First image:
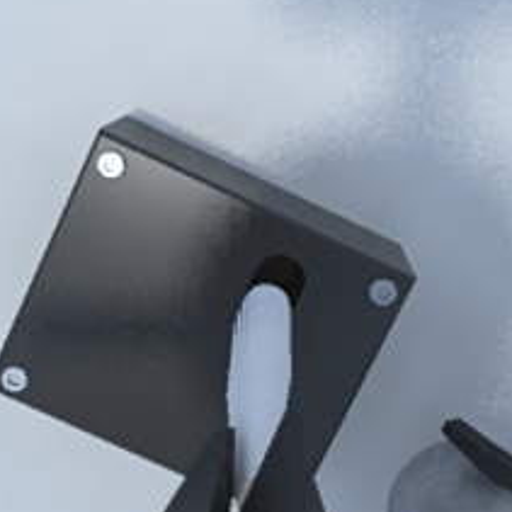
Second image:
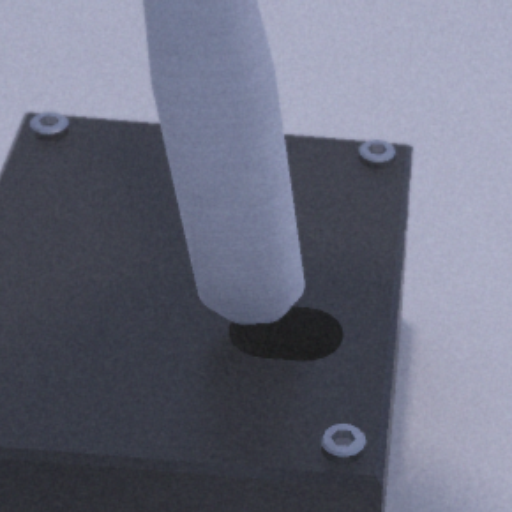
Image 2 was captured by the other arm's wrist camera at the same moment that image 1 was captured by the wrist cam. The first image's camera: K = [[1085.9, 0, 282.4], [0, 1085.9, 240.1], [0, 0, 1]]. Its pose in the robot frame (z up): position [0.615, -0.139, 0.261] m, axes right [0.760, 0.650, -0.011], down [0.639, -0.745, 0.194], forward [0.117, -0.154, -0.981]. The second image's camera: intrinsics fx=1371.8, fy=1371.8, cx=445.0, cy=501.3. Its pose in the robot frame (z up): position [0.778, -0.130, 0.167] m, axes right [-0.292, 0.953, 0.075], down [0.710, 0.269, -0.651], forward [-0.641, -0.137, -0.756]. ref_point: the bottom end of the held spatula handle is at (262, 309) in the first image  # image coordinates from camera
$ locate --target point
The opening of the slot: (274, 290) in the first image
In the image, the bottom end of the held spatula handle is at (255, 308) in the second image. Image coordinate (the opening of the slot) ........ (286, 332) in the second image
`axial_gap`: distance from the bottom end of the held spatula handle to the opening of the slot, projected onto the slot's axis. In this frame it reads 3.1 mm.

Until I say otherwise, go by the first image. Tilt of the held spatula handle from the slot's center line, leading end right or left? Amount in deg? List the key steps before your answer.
Leading end at (262, 309)
50 mm back along its center line: (257, 418)
If it were straight, that would be at (253, 387)
The difference has a component of 4.3 px right
At about 6.05 px/mm, that's 4.3 / 6.05 = 0.7 mm
Its rear end leans asin(0.7 / 50) = 1° that way, so its leading end points left
Final answer: left, 1 degree
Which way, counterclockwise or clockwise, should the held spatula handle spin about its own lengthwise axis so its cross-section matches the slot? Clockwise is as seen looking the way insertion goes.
clockwise
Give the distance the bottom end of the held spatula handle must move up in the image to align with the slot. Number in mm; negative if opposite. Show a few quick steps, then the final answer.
Leading end at (262, 309), slot at (274, 290)
Gap along the axis ≈ 3.1 mm
Pushed straight in, it lands at (262, 305)
Its miss has a component of 15.9 px down in the image
Scale that way ≈ 4.58 px/mm
Offset = 15.9 / 4.58 = 3.5 mm
Final answer: +3.5
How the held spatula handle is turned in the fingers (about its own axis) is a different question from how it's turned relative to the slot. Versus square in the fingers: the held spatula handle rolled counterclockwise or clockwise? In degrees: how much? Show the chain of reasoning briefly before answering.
Across its leading end, its midline runs from (249, 304) to (274, 314)
Square in the fingers, that would run from (248, 309) to (275, 309)
So it's rolled about 23° clockwise
Final answer: clockwise, 23 degrees
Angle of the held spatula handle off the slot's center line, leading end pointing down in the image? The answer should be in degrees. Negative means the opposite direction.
-6
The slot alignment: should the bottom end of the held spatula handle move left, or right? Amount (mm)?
right, 2.6 mm
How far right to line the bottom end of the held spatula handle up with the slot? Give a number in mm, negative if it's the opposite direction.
+2.6
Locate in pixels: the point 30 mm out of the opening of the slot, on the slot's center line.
(271, 328)
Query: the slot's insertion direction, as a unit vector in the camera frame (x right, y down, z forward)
[0.01, -0.19, 0.98]
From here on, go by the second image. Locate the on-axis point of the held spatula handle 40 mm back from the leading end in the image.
(209, 54)
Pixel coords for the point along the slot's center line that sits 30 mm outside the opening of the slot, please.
(282, 148)
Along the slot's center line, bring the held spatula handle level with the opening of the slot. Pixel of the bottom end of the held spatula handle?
(256, 325)
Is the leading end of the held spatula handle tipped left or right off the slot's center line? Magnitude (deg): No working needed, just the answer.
right, 6 degrees
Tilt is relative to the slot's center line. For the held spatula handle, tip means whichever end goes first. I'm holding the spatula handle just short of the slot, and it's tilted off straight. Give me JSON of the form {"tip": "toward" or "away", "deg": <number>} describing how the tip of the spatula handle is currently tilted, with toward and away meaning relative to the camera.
{"tip": "away", "deg": 3}
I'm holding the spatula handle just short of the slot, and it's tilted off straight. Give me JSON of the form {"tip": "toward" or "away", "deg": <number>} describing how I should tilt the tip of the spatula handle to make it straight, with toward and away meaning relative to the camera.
{"tip": "toward", "deg": 3}
